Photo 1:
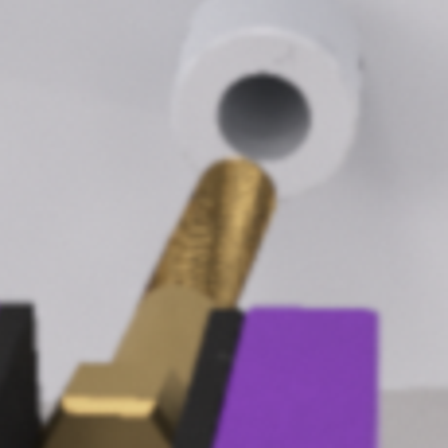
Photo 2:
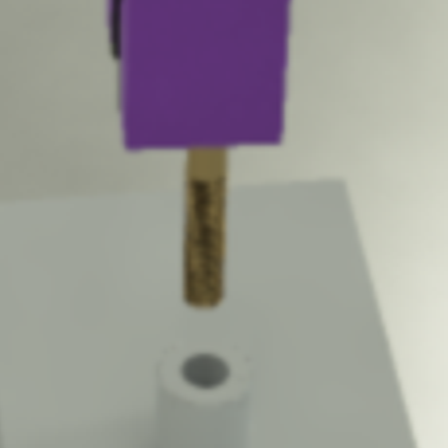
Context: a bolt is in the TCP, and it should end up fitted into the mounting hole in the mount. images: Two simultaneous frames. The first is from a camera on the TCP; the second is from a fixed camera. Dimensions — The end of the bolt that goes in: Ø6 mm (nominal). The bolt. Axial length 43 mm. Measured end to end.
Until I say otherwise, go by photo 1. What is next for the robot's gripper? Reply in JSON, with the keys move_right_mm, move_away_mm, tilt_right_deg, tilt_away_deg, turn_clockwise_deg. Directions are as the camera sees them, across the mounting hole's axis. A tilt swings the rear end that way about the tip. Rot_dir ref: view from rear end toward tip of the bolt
{"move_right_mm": 1.1, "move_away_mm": -0.8, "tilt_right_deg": 6, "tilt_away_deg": -1, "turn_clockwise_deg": 0}
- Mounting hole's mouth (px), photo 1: x=264, y=117
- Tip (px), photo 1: x=237, y=194
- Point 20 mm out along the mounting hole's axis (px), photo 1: x=248, y=222
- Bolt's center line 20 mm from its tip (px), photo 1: x=184, y=311
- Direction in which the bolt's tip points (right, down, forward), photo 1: [0.07, -0.45, 0.89]
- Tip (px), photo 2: x=203, y=297
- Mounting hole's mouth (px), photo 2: x=205, y=370
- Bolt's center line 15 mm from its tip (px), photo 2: x=205, y=211
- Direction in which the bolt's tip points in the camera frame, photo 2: [0.03, 0.84, 0.55]
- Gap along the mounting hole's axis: 13.4 mm
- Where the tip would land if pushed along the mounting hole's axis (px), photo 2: x=200, y=365
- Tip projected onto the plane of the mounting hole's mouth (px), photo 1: x=248, y=125

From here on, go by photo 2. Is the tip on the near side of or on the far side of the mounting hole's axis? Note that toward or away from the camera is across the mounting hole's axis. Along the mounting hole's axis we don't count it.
Far side

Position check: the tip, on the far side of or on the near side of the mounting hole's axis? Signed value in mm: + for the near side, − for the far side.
-1.1
